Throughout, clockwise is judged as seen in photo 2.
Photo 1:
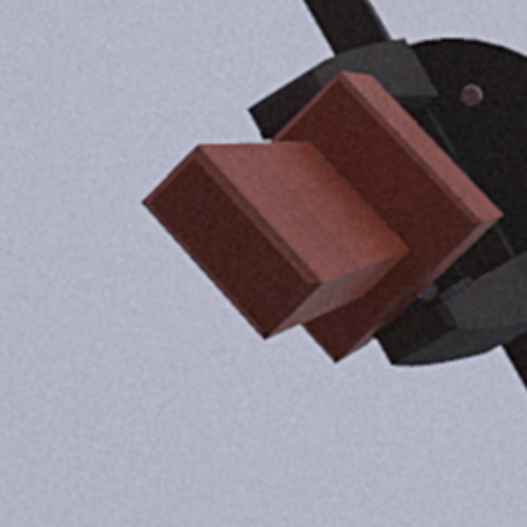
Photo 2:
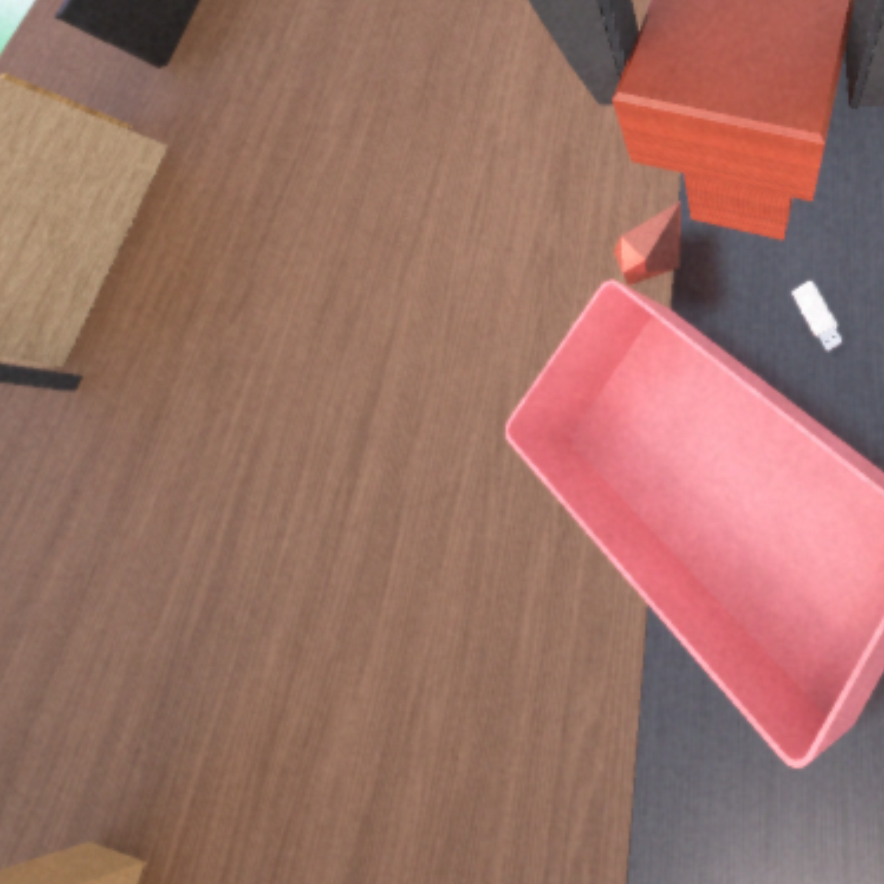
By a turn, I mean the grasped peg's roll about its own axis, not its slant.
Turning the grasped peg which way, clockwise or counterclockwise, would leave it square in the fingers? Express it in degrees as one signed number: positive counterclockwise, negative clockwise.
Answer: 13
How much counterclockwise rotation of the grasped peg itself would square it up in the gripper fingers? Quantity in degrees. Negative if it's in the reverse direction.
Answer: 13
